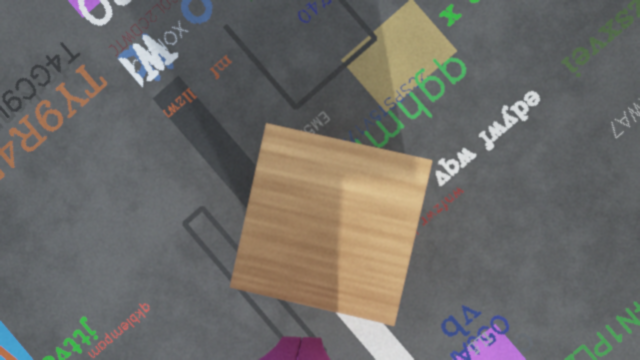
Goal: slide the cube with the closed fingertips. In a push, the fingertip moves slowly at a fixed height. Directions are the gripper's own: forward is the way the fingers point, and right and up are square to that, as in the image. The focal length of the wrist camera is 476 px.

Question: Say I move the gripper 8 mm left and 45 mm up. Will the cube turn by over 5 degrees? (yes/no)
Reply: yes

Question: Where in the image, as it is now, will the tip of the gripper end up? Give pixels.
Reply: (280, 200)

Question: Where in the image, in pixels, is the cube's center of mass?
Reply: (331, 216)

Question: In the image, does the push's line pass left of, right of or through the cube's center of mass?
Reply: Left of it

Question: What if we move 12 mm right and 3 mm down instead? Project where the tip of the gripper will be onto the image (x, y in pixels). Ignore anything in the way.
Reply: (339, 356)

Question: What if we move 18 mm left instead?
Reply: (244, 343)

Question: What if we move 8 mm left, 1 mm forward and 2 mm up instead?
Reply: (277, 336)
